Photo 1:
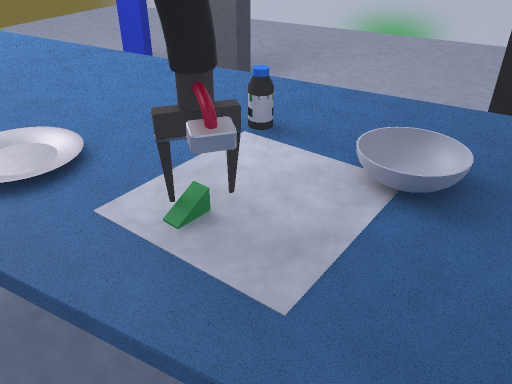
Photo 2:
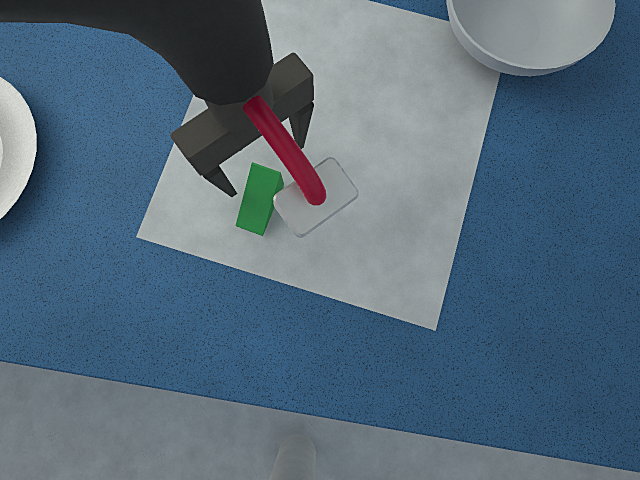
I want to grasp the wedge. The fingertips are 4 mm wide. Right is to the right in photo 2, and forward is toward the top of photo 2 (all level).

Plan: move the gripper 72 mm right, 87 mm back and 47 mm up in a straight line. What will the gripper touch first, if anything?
The wedge
